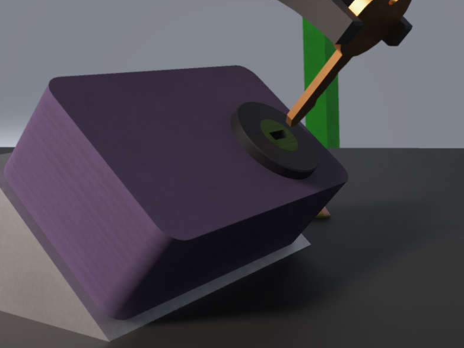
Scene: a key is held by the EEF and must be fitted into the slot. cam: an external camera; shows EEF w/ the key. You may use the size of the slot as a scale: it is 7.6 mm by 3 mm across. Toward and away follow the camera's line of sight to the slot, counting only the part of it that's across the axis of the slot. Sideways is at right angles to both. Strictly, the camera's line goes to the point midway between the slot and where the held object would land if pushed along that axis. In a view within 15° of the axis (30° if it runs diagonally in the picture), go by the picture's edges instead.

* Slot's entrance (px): (279, 134)
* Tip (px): (290, 124)
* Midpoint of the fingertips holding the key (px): (378, 36)
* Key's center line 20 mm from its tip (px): (330, 71)
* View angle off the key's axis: 65°
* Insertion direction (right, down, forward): [-0.52, 0.70, 0.49]
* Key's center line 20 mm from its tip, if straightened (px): (330, 71)
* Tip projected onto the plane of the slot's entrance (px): (282, 134)

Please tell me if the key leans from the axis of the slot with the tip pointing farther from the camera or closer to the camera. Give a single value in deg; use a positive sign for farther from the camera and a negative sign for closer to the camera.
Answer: 0

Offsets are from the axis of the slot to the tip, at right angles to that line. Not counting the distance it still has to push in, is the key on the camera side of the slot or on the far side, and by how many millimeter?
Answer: On the far side, 1.5 mm.

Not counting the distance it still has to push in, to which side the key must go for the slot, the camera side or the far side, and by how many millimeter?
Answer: To the camera side, 1.5 mm.
